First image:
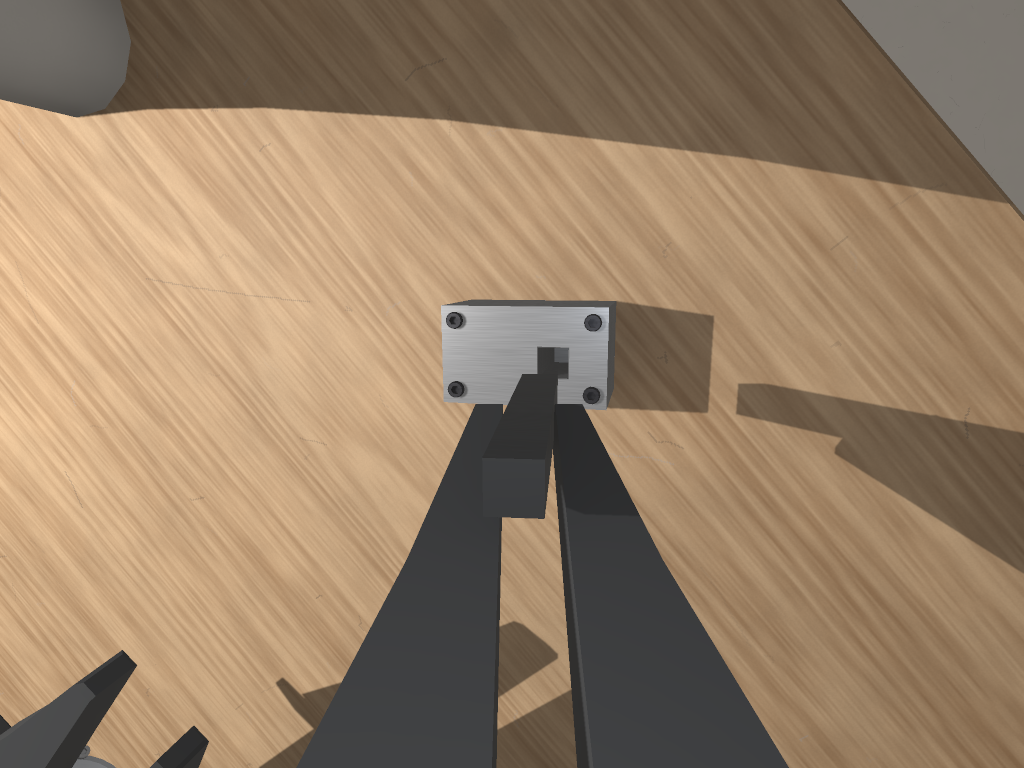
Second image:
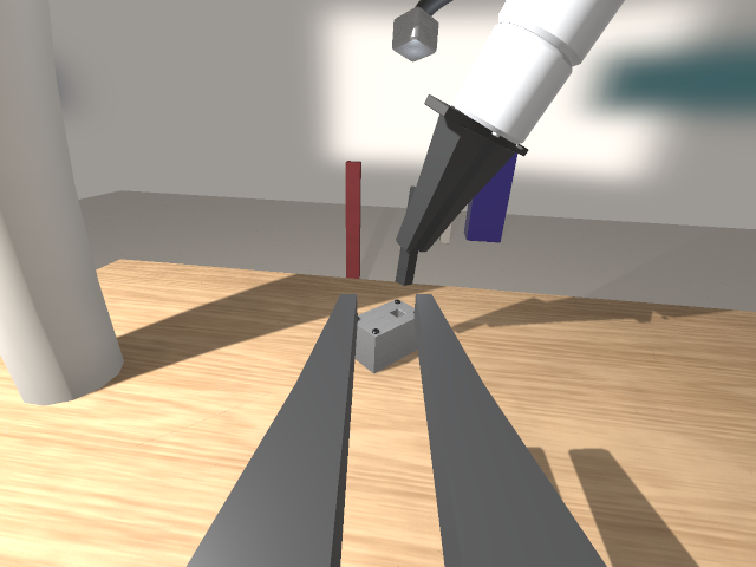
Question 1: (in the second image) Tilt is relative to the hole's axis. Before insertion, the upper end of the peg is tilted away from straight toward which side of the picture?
Right

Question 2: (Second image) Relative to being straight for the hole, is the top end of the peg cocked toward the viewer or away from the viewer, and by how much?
Away from the viewer, 6°

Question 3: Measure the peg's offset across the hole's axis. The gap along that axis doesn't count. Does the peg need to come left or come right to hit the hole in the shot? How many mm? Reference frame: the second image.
Left, 4 mm

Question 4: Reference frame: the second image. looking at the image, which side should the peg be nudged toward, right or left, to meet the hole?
left

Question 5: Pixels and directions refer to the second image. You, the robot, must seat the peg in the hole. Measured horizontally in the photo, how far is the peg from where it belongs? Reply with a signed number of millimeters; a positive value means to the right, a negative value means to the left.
+4 mm

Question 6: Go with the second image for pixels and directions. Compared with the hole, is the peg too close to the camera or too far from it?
Too close

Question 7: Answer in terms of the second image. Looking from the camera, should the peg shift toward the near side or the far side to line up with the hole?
Far side
